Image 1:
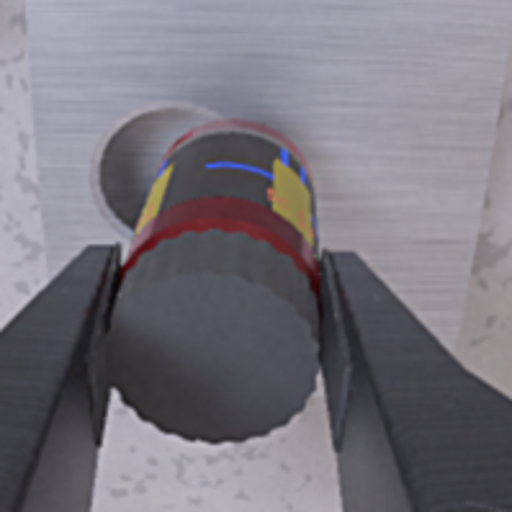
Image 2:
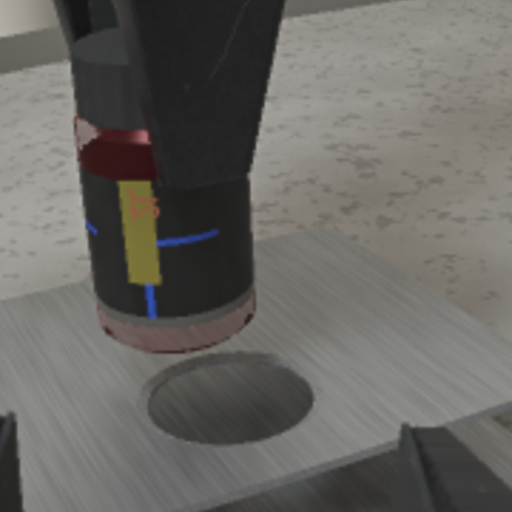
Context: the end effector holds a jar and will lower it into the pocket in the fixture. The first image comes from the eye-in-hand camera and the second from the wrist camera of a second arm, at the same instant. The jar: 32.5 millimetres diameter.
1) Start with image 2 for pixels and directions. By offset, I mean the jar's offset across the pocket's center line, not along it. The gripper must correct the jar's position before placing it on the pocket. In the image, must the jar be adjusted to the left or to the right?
To the right

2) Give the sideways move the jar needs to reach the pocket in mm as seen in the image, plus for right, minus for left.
+9.2 mm

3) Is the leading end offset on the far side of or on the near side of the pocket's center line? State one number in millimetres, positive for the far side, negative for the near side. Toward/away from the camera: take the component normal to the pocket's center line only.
11.3
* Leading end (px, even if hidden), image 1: (235, 190)
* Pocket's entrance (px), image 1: (172, 181)
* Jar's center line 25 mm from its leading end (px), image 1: (226, 249)
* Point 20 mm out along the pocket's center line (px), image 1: (166, 224)
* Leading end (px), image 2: (177, 317)
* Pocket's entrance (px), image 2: (230, 395)
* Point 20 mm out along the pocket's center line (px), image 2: (223, 306)
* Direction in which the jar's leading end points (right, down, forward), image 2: [0.04, 0.86, 0.51]
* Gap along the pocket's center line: 13.1 mm
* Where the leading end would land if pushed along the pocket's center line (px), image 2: (183, 372)
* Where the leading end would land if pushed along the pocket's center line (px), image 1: (235, 163)

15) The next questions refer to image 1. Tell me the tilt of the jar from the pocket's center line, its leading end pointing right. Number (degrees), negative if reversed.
4

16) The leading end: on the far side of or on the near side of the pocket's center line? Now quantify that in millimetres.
5.6 mm to the near side

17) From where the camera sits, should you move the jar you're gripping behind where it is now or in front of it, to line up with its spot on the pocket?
Behind
